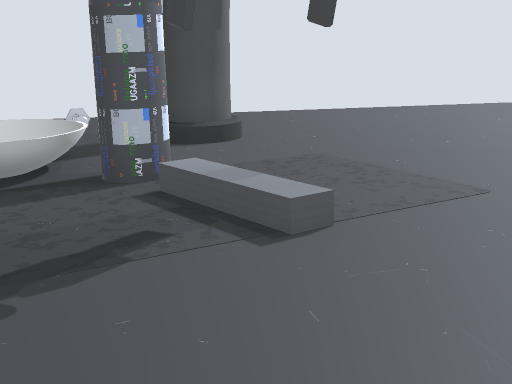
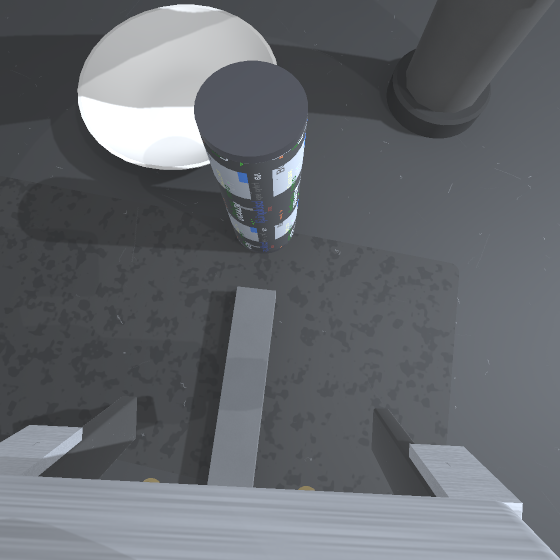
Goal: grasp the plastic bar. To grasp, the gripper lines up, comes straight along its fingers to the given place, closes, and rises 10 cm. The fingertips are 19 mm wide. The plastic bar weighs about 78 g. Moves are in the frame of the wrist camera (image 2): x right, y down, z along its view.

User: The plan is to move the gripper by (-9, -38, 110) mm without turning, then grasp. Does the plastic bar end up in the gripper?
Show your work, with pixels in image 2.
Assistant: Open fingertips: (190, 306) and (319, 312)
Their height above the table: 11 mm
Way in: clear.
The fingers overlap it by 11 mm from their tips.
Width at the pads: 30 mm
Once gripped, the pads press on it head-on.
Weight: about 78 g
Center of mass: (244, 389)
The pads can hold that.
Answer: Yes

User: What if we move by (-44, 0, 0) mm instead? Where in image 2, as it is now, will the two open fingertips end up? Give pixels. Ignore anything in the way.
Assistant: (36, 416) and (268, 427)

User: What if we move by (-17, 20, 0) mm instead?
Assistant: (99, 462) and (332, 474)
